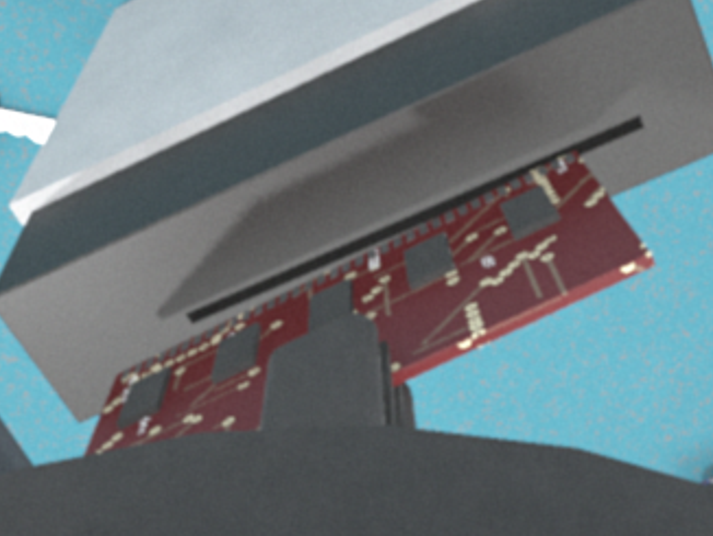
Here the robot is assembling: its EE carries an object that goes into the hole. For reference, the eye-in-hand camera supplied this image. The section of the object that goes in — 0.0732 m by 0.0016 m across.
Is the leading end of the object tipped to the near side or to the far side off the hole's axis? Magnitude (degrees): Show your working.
If it were straight, the object would be seen about 29° from end-on
It's seen about 20° from end-on
Its rear end leans 29 - 20 = 9° to the near side, so its leading end points to the far side
So: Far side, 9°
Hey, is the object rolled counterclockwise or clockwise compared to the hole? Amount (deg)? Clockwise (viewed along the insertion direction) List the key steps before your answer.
Across its leading end, its midline runs from (128, 373) to (567, 160)
Matched to the hole, that would run from (125, 369) to (569, 165)
So it's rolled about 1° counterclockwise
So: Counterclockwise, 1°
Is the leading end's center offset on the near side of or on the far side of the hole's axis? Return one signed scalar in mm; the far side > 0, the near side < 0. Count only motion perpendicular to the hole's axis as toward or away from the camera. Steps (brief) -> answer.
Leading end at (340, 270), hole at (405, 224)
Gap along the axis ≈ 9.7 mm
Pushed straight in, it lands at (339, 239)
Its miss has a component of 10.1 px to the far side
Scale that way ≈ 6.01 px/mm
Offset = 10.1 / 6.01 = 1.7 mm
So: +1.7
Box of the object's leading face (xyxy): [125, 155, 569, 377]
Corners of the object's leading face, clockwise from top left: (125, 369), (564, 155), (569, 165), (131, 377)
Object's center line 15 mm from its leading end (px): (340, 310)
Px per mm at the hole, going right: 6.7
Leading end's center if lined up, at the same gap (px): (409, 255)
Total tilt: 8°
